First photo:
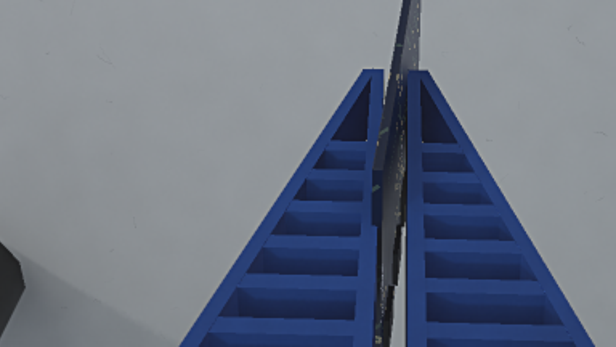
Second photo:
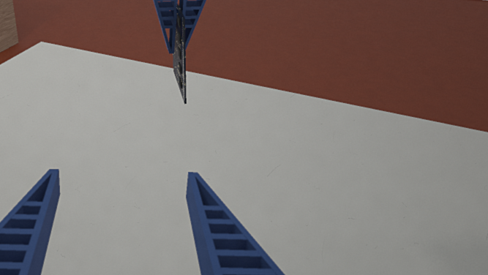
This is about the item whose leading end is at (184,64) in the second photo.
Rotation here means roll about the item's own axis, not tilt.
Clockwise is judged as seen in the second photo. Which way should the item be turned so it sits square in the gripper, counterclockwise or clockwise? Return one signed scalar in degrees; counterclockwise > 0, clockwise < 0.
-5.3
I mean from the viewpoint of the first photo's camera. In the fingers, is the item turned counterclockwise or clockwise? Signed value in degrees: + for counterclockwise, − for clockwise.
-5.3
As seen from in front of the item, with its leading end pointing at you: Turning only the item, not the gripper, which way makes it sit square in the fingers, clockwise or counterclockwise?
clockwise
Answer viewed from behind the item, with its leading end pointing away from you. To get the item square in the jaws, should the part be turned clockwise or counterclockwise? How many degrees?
counterclockwise, 5.3°
